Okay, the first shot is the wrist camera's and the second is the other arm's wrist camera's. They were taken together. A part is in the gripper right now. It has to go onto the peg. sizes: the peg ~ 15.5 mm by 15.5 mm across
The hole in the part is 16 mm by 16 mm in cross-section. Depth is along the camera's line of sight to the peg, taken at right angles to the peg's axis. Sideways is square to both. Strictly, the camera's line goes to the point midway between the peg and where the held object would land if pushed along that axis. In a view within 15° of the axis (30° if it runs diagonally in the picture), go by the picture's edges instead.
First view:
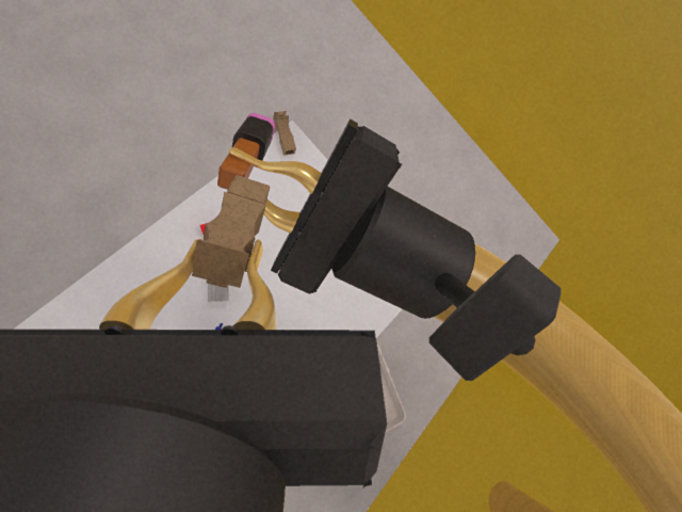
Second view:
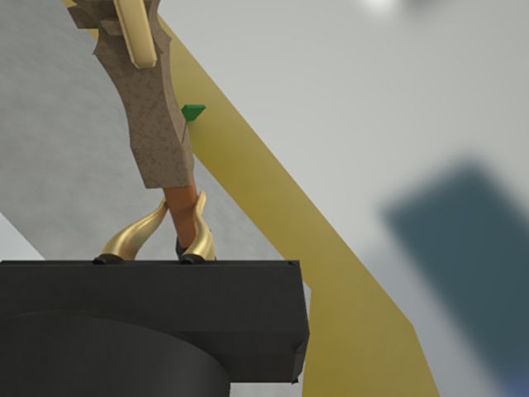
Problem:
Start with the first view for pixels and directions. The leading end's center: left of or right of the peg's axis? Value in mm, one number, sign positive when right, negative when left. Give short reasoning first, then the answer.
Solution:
Leading end at [249, 194], peg at [230, 180]
Gap along the axis ≈ 11.8 mm
Pushed straight on, it lands at [253, 186]
Its miss has a component of 23.4 px right
Scale that way ≈ 1.74 px/mm
Offset = 23.4 / 1.74 = 13.4 mm
=> +13.4
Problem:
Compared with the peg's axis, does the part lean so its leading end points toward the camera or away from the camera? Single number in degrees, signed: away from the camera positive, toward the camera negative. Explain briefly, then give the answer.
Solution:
Leading end at [249, 194]
50 mm back along its center line: [228, 243]
If it were straight, that would be at [228, 244]
The difference has a component of 0.2 px toward the camera
At about 1.68 px/mm, that's 0.2 / 1.68 = 0.1 mm
Its back end leans asin(0.1 / 50) = 0° that way
=> 0
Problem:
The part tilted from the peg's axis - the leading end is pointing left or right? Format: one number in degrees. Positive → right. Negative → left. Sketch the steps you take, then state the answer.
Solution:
Leading end at [249, 194]
50 mm back along its center line: [228, 243]
If it were straight, that would be at [228, 244]
The difference has a component of 0.0 px right
At about 2.24 px/mm, that's 0.0 / 2.24 = 0.0 mm
Its back end leans asin(0.0 / 50) = 0° that way
=> 0
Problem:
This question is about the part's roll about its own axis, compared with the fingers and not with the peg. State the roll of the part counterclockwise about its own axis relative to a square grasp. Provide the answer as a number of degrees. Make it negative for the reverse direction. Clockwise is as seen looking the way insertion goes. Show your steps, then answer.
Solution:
Across its leading end, its midline runs from [232, 189] to [266, 200]
Square in the fingers, that would run from [232, 194] to [267, 195]
So it's rolled about 19° clockwise
=> -19
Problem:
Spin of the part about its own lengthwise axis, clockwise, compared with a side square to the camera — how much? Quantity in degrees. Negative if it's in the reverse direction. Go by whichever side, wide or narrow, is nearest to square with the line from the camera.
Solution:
-9
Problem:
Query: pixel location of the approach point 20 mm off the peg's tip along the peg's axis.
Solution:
[221, 195]
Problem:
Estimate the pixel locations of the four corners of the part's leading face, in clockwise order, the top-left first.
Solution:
[235, 174], [270, 185], [263, 214], [229, 204]
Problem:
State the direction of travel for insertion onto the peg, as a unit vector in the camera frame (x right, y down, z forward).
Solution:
[-0.02, -0.60, 0.80]
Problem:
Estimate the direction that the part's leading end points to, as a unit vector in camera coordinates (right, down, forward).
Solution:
[-0.02, -0.60, 0.80]
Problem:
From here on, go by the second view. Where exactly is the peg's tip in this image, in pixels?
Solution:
[177, 176]
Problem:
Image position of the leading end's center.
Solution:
[171, 174]
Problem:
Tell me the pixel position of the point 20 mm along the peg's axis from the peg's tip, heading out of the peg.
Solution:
[168, 143]
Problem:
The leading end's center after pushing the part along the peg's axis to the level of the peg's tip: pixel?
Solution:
[176, 193]
